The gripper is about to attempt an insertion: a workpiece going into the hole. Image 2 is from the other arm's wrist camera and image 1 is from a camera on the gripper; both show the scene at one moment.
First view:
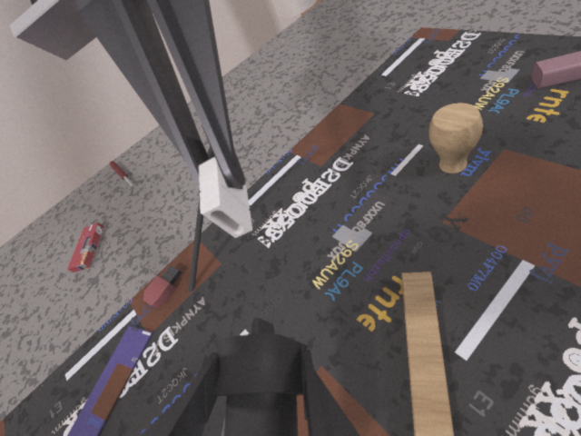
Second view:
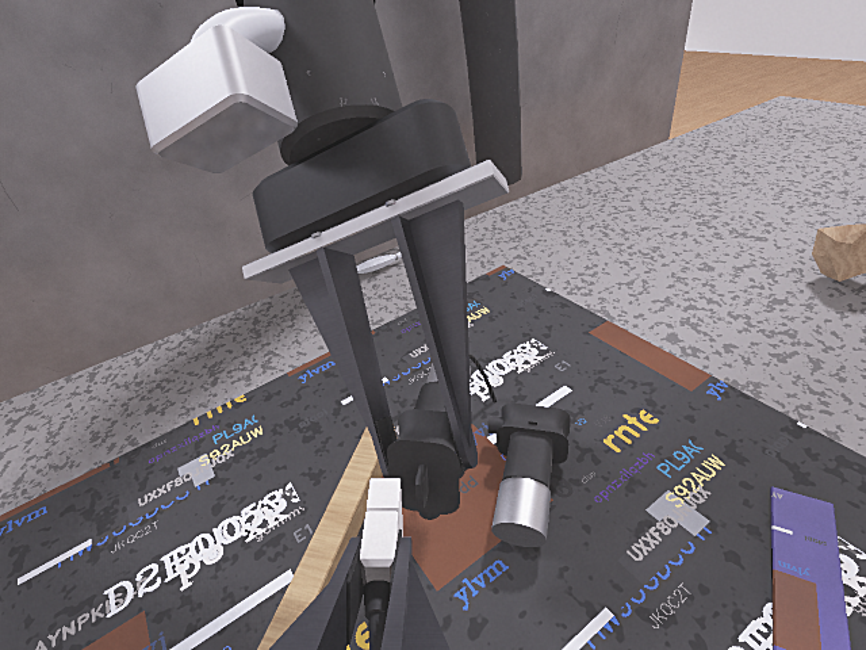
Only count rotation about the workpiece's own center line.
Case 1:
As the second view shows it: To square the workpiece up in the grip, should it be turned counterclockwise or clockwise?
counterclockwise

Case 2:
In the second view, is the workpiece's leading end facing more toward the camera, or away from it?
toward
